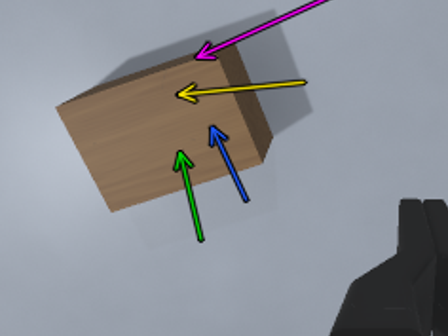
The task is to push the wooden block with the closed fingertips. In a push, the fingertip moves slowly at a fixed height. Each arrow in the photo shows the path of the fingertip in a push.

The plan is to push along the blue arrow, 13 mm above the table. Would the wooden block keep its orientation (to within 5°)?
No.
